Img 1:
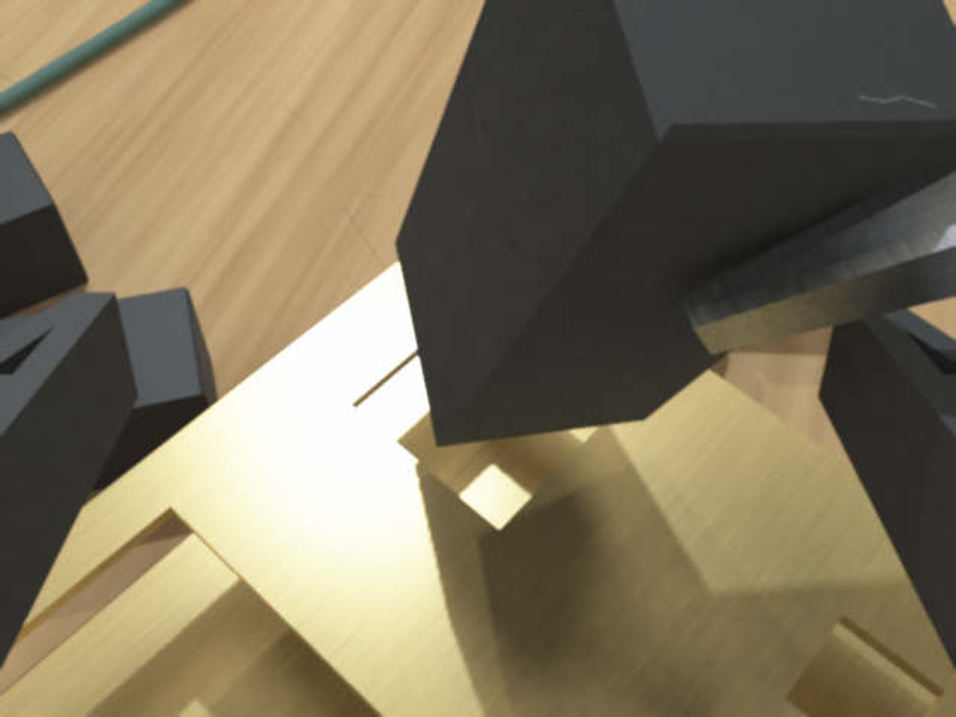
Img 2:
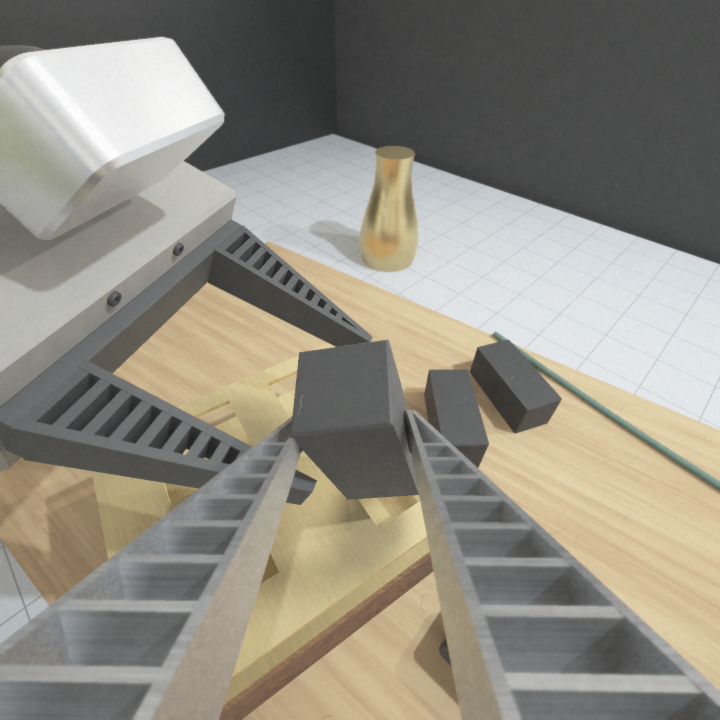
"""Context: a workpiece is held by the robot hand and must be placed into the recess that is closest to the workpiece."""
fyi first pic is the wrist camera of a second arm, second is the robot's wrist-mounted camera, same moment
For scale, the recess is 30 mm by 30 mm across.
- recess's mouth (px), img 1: [489, 401]
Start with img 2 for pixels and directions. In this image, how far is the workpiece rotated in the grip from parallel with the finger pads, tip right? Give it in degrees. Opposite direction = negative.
12
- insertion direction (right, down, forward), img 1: [-0.05, 0.57, 0.82]
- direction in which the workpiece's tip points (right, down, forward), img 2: [0.22, 0.56, 0.80]
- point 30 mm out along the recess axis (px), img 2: [390, 448]
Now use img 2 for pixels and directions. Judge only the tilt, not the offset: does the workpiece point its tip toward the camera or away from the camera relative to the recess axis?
away
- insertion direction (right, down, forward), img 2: [-0.01, 0.70, 0.71]
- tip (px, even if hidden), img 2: [381, 462]
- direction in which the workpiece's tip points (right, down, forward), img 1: [-0.26, 0.39, 0.88]
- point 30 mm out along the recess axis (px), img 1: [503, 275]
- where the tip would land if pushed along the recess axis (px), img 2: [379, 486]
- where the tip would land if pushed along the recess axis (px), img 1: [506, 416]
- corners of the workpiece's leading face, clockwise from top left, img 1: [400, 250], [584, 239], [635, 417], [439, 442]
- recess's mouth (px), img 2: [386, 483]
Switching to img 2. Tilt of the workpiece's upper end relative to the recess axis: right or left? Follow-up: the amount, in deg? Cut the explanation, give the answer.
left, 12°
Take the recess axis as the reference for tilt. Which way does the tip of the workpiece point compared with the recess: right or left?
Right
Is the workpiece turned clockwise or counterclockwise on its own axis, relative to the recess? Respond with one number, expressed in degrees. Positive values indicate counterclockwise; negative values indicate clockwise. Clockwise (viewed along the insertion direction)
-34
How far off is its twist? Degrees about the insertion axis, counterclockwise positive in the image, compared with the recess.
-34
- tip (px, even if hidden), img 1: [517, 333]
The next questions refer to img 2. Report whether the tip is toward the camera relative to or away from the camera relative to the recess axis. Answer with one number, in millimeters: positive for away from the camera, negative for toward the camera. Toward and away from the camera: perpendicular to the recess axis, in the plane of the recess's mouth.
-2
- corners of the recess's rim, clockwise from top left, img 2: [341, 474], [393, 444], [432, 492], [378, 528]
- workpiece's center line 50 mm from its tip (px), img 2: [353, 408]
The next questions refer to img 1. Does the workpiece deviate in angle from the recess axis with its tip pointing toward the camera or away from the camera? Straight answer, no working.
away
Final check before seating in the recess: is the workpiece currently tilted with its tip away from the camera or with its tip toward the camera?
It is tilted with its tip 9° away from the camera.
